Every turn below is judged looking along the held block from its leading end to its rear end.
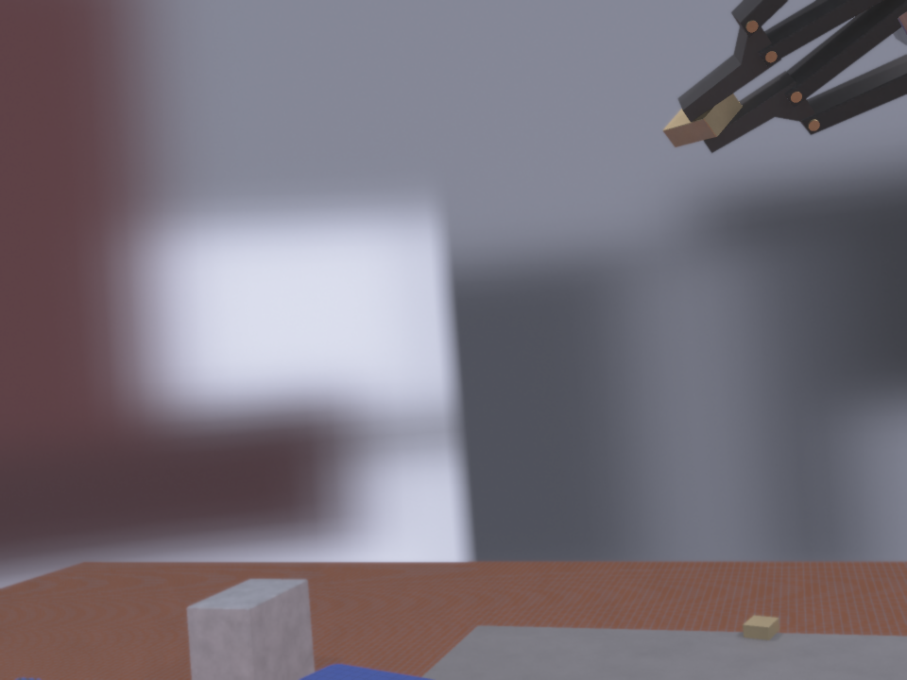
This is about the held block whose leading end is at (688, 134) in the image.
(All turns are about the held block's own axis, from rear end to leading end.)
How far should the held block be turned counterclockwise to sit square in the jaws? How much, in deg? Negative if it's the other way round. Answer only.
-1
